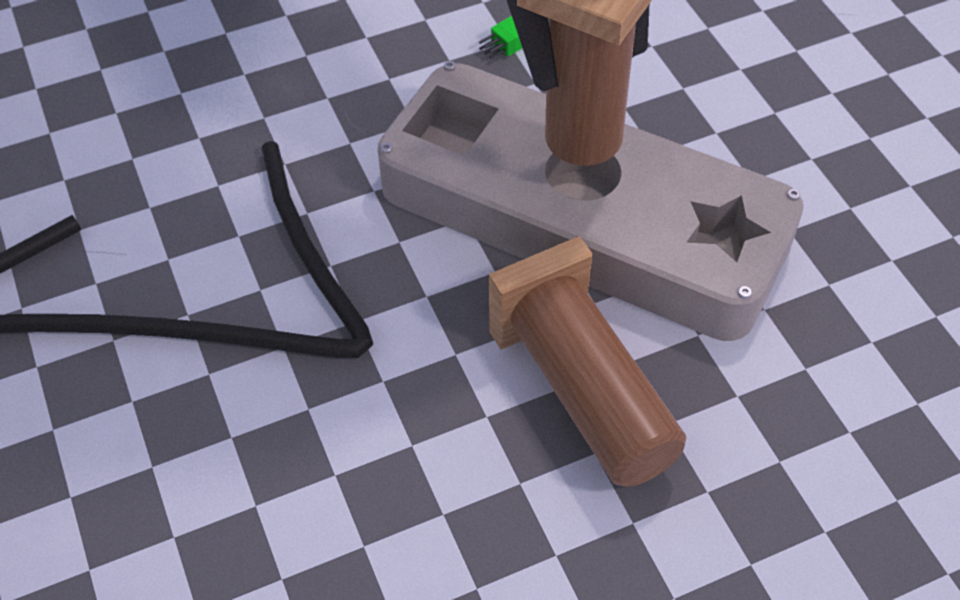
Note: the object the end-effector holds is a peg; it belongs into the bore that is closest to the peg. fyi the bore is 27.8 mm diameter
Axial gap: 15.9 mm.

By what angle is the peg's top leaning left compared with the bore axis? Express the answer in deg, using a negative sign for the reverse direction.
1
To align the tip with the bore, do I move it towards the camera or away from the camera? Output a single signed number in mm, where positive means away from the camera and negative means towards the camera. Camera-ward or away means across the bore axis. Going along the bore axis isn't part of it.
-1.0
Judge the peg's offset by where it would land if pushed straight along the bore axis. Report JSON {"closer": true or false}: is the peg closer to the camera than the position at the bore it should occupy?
{"closer": false}
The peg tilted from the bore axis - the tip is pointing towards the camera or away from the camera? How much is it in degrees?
2° away
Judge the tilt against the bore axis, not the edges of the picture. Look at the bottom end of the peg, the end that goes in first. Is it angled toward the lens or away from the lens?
away
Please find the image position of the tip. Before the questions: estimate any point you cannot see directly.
(583, 139)
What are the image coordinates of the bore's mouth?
(583, 171)
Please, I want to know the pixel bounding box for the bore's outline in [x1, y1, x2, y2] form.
[545, 142, 621, 200]
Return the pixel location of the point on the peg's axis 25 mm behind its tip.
(587, 90)
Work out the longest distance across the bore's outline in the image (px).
76
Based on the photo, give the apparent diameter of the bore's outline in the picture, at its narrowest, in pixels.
57
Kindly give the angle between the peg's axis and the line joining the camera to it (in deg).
41
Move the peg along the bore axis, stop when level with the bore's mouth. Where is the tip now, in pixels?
(580, 168)
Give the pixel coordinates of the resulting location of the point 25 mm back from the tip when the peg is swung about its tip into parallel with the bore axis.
(588, 88)
